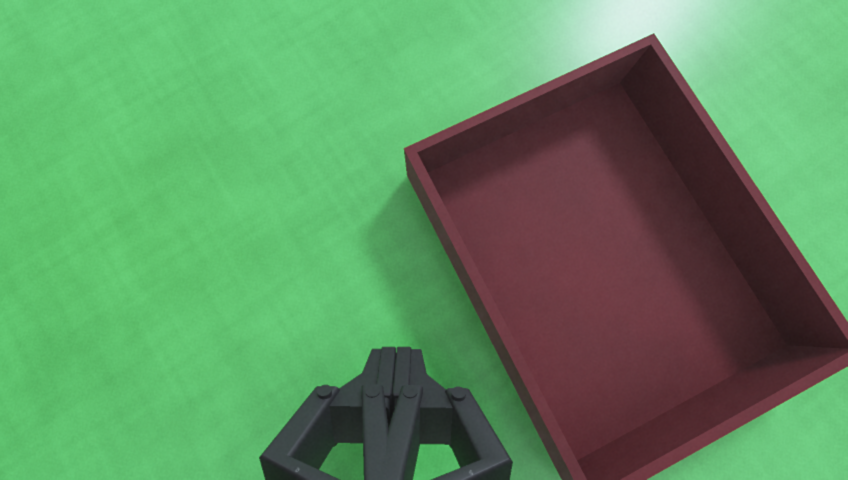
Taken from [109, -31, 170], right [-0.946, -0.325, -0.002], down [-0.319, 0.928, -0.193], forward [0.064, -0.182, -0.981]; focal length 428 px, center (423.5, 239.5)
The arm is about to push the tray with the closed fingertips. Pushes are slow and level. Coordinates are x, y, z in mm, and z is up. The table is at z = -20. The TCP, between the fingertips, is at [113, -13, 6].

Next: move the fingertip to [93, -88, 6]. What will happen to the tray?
It slides, and turns clockwise by about 15° (seen from above).

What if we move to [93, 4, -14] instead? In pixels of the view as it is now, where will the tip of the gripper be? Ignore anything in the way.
[433, 420]

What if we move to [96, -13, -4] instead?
[439, 378]

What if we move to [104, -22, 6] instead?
[428, 352]
